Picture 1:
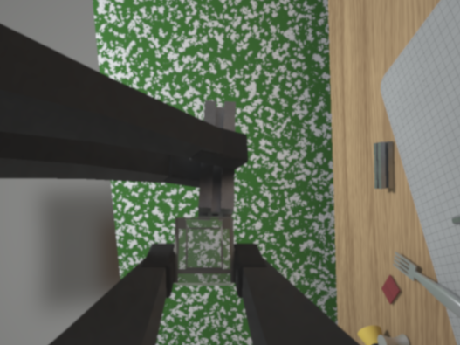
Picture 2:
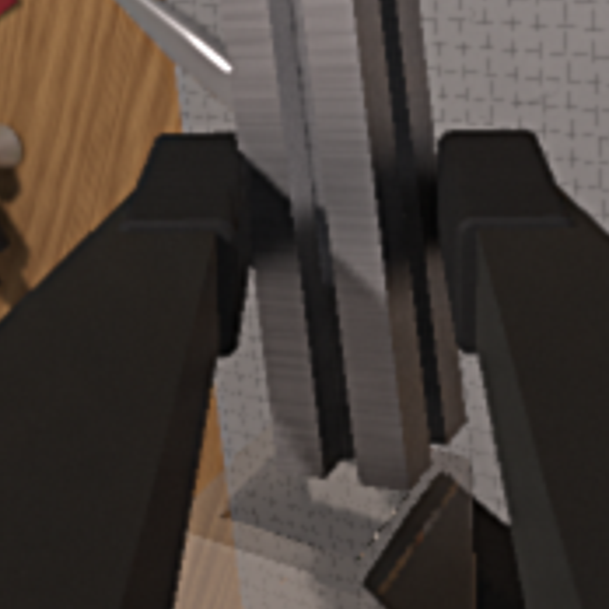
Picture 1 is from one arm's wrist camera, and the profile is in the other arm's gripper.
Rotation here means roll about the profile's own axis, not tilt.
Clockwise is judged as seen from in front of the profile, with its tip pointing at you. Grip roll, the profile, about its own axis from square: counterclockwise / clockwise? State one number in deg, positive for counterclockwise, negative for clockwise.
27.7

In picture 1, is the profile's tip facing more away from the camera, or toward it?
toward

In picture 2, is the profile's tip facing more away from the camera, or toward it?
away
